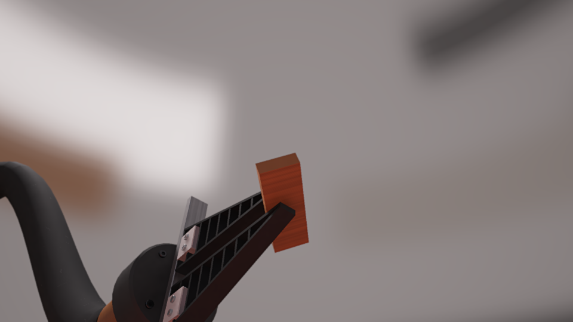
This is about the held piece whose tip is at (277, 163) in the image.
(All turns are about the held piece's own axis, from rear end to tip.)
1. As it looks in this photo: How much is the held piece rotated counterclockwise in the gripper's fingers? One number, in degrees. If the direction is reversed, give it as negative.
17

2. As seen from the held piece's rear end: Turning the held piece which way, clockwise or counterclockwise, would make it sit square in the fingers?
counterclockwise

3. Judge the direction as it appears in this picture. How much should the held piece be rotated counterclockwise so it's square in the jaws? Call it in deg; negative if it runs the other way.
-17

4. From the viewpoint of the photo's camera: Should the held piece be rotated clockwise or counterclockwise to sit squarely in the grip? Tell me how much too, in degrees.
clockwise, 17°
